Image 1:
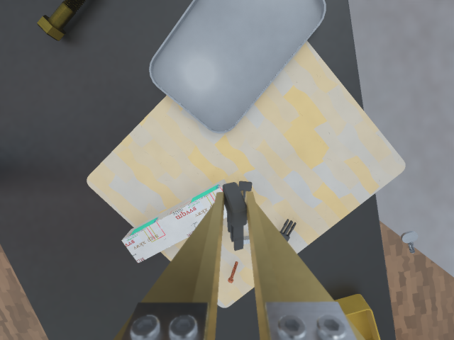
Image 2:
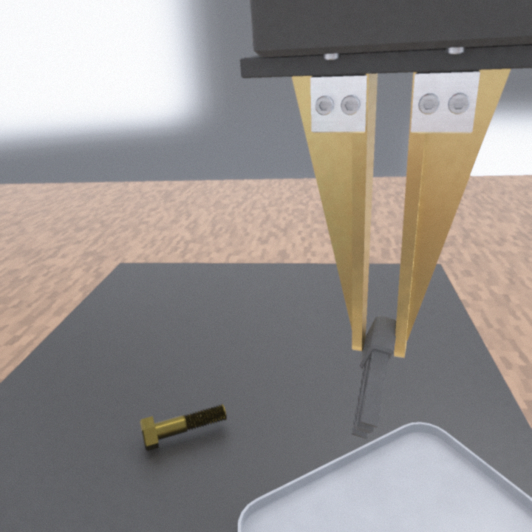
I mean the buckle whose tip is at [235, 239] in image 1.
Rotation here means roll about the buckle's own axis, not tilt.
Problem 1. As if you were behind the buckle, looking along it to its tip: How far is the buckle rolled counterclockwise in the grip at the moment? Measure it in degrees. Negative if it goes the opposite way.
16
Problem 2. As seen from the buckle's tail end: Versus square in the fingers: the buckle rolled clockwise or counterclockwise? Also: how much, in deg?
counterclockwise, 16 degrees
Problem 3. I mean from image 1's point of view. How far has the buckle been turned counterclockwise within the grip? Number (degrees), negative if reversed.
16
